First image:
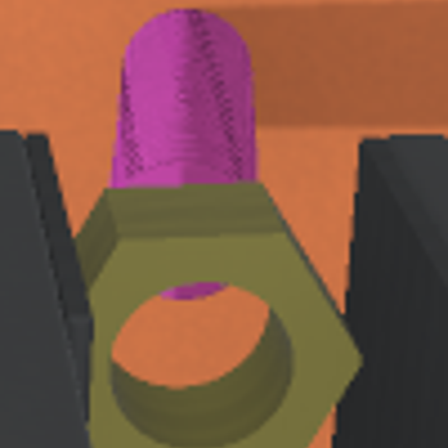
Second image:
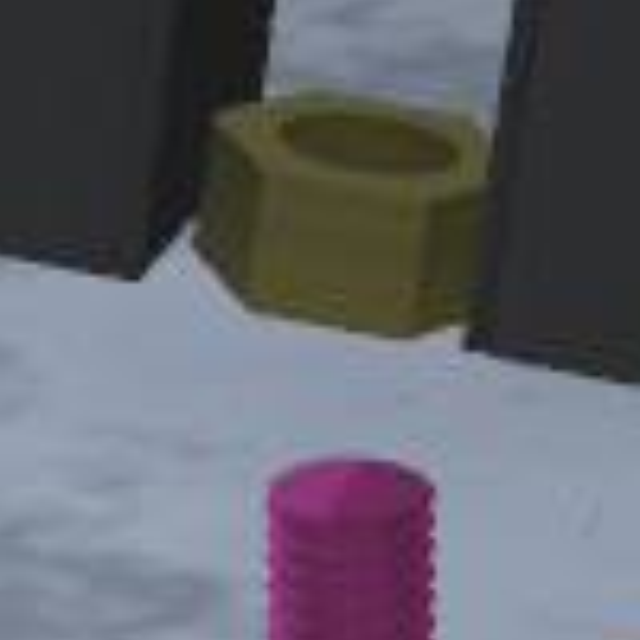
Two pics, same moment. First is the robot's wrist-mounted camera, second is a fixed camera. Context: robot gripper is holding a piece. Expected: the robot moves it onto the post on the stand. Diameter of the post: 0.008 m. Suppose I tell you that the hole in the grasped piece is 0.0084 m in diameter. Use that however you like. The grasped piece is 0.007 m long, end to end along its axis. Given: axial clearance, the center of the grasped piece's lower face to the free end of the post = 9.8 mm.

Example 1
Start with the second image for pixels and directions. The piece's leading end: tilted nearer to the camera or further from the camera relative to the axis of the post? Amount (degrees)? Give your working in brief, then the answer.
If it were straight, the piece would be seen about 71° from end-on
It's seen about 70° from end-on
Its rear end leans 71 - 70 = 1° nearer to the camera, so its leading end points further from the camera
Final answer: further, 1°

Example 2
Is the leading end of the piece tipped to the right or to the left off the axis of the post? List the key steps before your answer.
Leading end at [349, 283]
10 mm back along its center line: [379, 76]
If it were straight, that would be at [348, 72]
The difference has a component of 31.0 px to the right
At about 22.33 px/mm, that's 31.0 / 22.33 = 1.4 mm
Its rear end leans asin(1.4 / 10) = 8° that way, so its leading end points to the left
Final answer: left
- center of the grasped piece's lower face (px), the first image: [181, 307]
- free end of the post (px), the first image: [183, 233]
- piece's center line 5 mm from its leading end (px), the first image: [196, 350]
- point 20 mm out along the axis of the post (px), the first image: [179, 403]
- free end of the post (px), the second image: [350, 485]
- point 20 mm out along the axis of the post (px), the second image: [347, 68]
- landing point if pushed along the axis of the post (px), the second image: [351, 484]
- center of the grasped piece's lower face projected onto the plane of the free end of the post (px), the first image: [183, 230]
